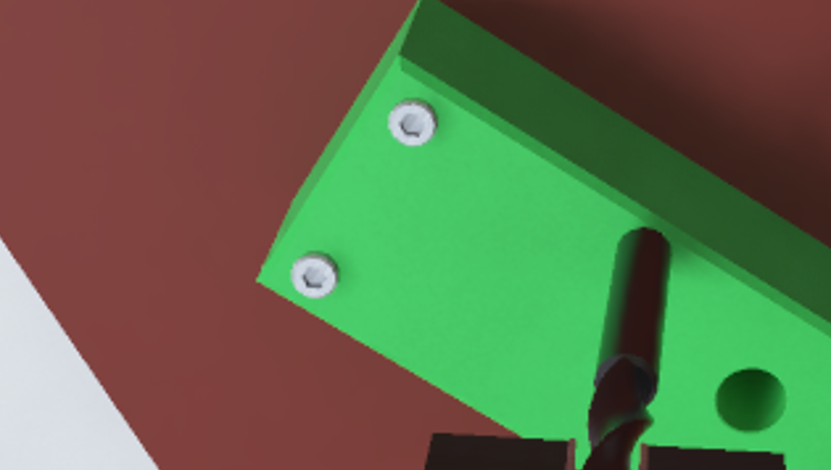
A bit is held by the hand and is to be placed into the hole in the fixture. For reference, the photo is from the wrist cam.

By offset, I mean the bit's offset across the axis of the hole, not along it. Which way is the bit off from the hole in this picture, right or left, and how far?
Left, 12 mm
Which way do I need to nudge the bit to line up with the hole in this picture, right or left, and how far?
Right, 12 mm
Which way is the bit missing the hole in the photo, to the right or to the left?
It's missing it to the left.
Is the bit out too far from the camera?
No
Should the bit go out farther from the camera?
Yes
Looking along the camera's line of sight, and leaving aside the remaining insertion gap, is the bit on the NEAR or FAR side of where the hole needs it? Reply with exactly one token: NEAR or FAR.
NEAR
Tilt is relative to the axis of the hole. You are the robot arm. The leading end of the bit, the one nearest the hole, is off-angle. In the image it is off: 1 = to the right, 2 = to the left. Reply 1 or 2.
1
